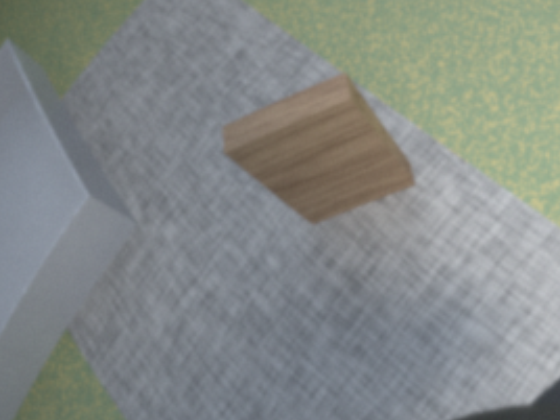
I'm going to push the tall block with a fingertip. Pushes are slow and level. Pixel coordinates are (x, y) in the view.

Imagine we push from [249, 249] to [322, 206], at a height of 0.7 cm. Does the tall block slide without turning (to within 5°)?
Yes
